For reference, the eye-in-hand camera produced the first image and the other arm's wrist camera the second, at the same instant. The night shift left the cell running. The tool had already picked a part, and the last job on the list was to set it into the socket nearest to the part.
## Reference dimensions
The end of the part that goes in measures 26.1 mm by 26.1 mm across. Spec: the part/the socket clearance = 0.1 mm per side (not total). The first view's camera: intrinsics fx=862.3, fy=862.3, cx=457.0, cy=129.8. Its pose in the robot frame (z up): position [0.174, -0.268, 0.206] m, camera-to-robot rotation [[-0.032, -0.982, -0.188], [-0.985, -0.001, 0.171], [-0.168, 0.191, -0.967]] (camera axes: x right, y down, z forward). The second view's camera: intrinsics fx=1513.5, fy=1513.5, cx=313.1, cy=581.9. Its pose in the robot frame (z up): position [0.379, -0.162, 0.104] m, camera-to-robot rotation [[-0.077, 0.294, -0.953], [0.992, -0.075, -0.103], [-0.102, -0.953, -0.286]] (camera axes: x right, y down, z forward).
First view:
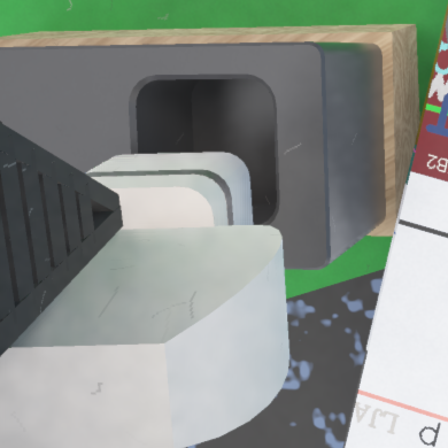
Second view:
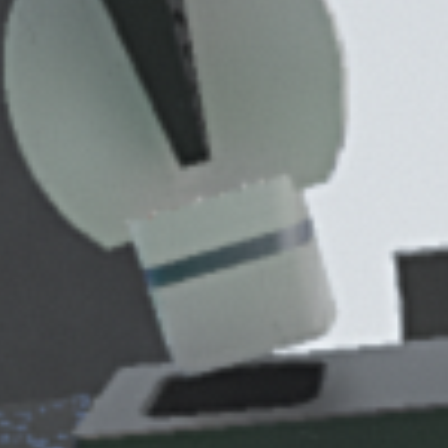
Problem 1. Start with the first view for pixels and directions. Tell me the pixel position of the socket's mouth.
(203, 153)
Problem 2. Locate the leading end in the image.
(180, 223)
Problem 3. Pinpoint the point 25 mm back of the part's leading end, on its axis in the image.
(130, 272)
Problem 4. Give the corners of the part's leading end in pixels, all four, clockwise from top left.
(103, 157), (246, 153), (255, 288), (117, 291)
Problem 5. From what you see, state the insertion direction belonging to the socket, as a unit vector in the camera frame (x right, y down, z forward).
[0.17, -0.09, 0.98]
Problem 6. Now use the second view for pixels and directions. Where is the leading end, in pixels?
(260, 347)
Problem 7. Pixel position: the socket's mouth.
(235, 387)
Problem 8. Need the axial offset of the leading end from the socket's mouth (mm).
3.3
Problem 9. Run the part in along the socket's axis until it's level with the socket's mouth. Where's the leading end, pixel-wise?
(263, 366)
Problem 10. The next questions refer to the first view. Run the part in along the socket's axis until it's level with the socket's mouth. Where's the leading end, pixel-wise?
(189, 220)
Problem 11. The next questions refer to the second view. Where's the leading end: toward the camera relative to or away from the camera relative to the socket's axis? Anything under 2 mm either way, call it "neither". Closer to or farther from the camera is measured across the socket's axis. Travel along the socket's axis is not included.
away
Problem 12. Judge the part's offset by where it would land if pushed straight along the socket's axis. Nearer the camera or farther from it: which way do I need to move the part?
Nearer the camera.
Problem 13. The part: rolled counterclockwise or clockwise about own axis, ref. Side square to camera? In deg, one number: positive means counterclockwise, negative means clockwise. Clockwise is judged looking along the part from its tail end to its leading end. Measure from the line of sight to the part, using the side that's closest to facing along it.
-9
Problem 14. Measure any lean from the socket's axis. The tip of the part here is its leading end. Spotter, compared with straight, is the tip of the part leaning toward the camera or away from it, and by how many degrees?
Toward the camera, 7°
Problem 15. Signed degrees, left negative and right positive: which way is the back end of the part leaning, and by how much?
-10°
